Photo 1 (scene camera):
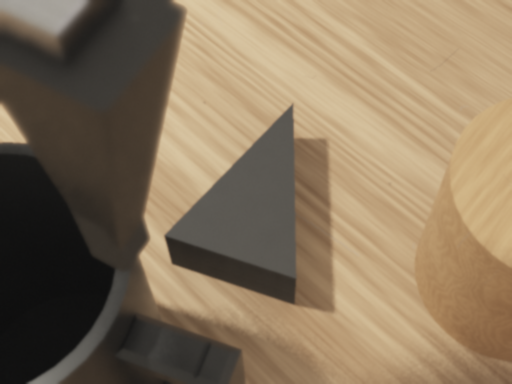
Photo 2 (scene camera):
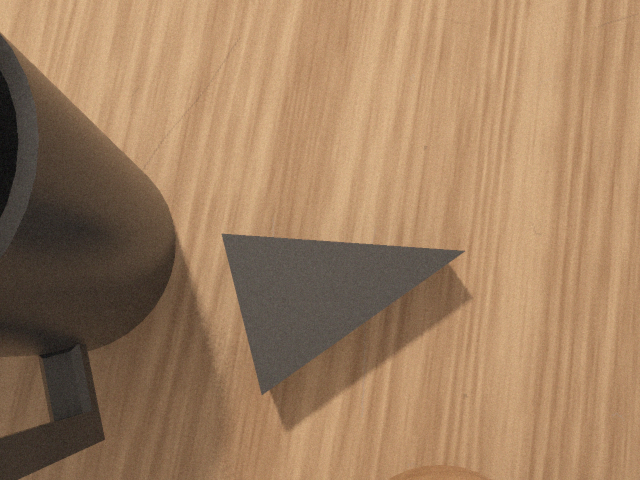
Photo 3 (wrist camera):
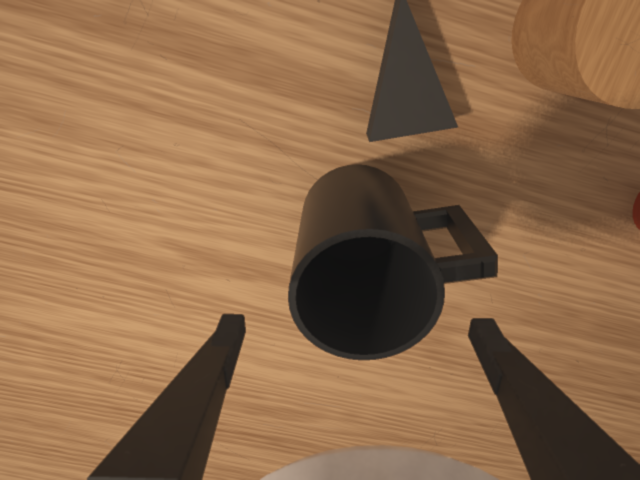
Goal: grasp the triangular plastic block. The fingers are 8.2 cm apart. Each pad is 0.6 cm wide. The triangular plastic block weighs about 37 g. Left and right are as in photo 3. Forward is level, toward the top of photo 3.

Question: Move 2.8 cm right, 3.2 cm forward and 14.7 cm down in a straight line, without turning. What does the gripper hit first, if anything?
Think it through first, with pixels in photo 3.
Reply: Path of the gripper's tip: [356, 325] to [388, 147]
Height above the table: 13.0 cm to -1.7 cm
After 10.2 cm, the body of the gripper hits the mug at [314, 246].
Answer: The mug
